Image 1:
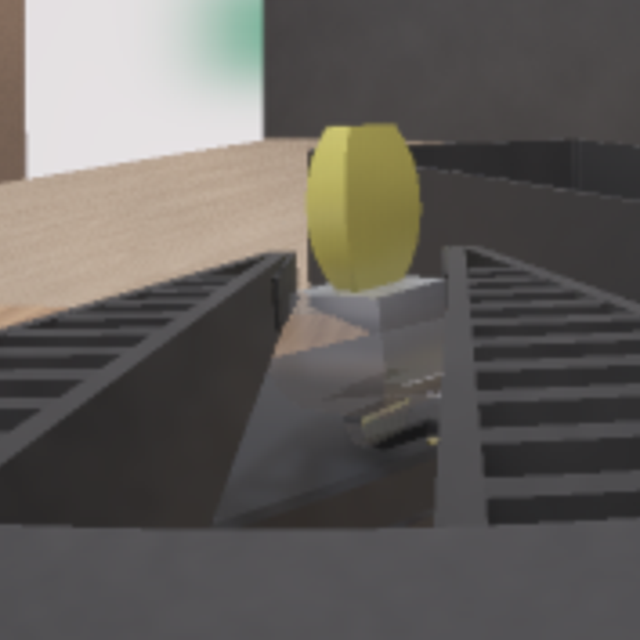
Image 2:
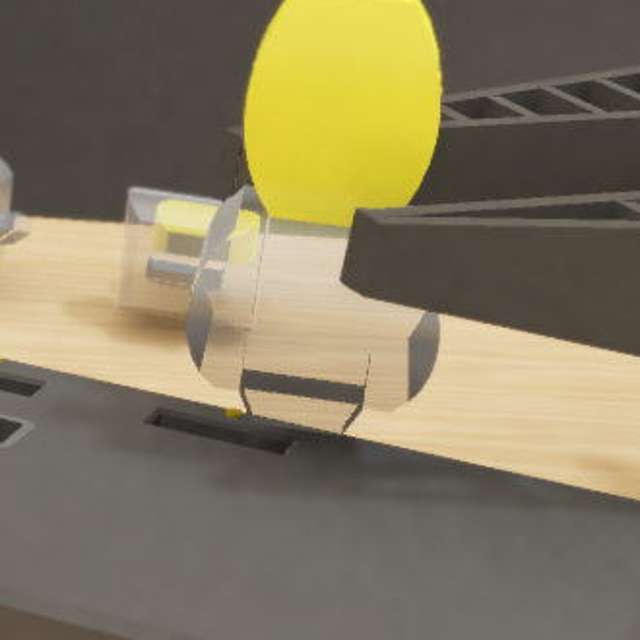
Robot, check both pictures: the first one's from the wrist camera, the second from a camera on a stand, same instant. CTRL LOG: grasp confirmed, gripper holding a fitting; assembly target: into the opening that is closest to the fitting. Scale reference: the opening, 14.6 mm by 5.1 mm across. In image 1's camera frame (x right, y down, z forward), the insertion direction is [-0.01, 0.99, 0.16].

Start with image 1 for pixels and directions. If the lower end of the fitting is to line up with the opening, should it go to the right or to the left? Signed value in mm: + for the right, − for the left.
+4.2
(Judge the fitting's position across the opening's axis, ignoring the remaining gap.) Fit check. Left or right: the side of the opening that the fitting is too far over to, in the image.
Left
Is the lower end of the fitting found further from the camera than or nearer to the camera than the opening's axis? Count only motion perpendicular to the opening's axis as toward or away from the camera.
nearer
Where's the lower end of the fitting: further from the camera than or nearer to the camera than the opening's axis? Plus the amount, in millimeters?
nearer, 6.6 mm
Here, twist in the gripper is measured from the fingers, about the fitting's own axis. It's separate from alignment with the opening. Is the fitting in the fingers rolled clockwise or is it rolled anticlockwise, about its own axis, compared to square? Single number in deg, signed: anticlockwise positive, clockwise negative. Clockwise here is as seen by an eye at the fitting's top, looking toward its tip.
-31
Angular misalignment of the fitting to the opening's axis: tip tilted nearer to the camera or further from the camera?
nearer
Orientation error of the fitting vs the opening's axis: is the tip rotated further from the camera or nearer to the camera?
nearer
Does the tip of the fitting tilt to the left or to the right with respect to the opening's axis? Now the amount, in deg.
right, 3°
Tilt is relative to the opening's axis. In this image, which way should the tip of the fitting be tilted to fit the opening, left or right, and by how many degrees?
Left, 3 degrees
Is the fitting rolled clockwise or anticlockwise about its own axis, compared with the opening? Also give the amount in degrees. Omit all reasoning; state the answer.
anticlockwise, 12°
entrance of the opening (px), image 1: (407, 433)
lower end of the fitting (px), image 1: (379, 436)
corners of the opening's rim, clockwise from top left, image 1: (362, 440), (427, 419), (450, 426), (384, 449)
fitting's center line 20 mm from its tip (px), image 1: (371, 306)
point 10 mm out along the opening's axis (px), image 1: (406, 373)
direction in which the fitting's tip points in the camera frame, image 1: [0.05, 0.99, 0.11]
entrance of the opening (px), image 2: (220, 430)
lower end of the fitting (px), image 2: (296, 424)
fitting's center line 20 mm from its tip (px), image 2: (322, 246)
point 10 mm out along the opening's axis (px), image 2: (233, 341)
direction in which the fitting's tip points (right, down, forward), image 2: [-0.07, 0.93, 0.36]
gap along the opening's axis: 1.9 mm
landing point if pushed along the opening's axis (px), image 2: (294, 441)
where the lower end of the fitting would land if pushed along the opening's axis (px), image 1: (380, 448)
